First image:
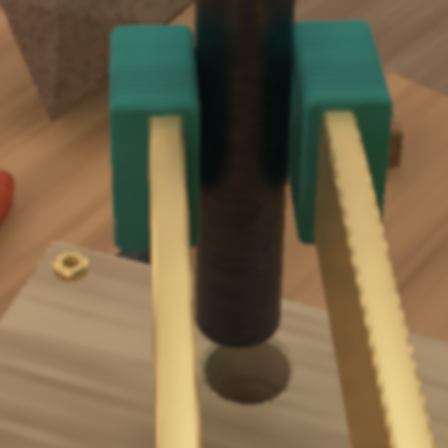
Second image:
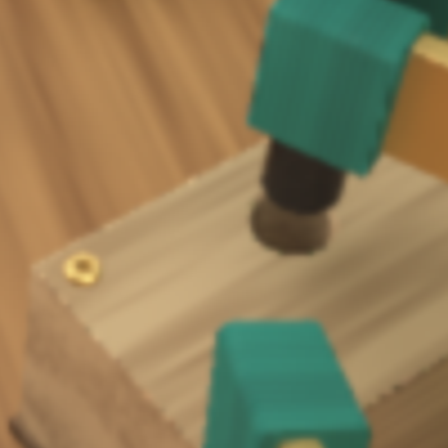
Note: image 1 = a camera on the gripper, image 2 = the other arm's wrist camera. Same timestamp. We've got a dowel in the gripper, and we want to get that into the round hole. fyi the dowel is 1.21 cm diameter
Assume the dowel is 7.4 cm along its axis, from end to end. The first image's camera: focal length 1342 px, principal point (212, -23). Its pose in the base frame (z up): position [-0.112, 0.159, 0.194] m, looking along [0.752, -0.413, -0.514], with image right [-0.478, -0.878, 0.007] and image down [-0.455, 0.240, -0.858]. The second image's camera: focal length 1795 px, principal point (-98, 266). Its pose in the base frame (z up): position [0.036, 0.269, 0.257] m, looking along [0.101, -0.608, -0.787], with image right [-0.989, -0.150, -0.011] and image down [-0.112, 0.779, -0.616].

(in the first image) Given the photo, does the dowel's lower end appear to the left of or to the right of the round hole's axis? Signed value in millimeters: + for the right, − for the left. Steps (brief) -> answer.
Tip at (237, 316), round hole at (247, 367)
Gap along the axis ≈ 10.8 mm
Pushed straight in, it lands at (236, 370)
Its miss has a component of 11.4 px to the left
Scale that way ≈ 6.95 px/mm
Offset = 11.4 / 6.95 = 1.6 mm
Answer: -1.6

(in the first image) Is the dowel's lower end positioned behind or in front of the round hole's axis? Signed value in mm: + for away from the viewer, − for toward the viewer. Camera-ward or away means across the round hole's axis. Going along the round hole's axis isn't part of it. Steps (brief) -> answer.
The first image: tip at (237, 316), round hole at (247, 367)
The second image: tip at (301, 183), round hole at (291, 220)
Let g be the gap along the axis, d the offset away from the first image's camera, and s the offset to the right in the first image
s ≈ -1.6 mm
In the first image it looks 6.8 mm out along the axis: 0.68 g + 0.73 d = 6.8
In the second image it looks 0.1 mm across the axis (right is positive): -0.93 d + 0.36 s = 0.1
Solving: g = 10.8 mm, d = -0.7 mm
Answer: -0.7

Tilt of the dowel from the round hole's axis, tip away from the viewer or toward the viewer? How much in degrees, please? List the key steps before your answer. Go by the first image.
If it were straight, the dowel would be seen about 45° from end-on
It's seen about 45° from end-on
Its rear end leans 45 - 45 = 0°
Answer: 0°
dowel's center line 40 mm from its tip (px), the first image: (243, 81)
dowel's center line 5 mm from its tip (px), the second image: (307, 160)
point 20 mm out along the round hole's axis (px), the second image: (313, 132)
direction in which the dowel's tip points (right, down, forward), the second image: [0.01, 0.62, 0.79]
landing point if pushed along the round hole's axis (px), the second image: (290, 229)

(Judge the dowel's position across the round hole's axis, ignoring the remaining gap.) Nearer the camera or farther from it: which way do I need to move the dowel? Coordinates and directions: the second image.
Farther from it.

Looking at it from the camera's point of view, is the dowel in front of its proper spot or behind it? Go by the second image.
front
